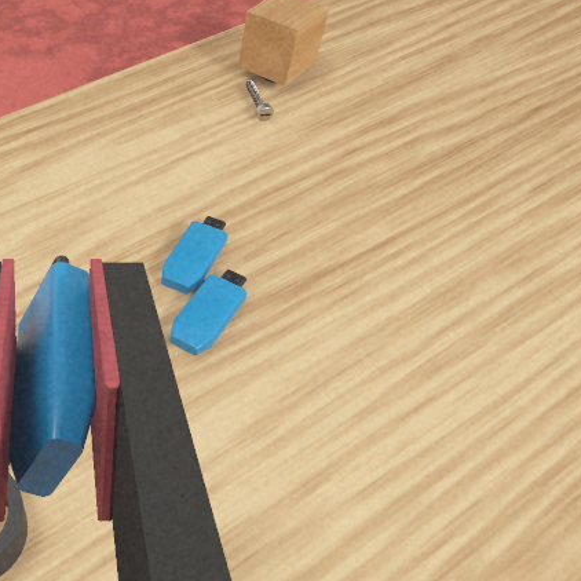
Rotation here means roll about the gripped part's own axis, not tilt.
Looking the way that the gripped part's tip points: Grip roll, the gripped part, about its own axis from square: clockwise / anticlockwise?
clockwise

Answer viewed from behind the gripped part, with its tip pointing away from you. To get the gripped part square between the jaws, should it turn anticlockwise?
yes

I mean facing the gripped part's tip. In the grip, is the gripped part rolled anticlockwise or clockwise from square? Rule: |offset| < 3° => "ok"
anticlockwise
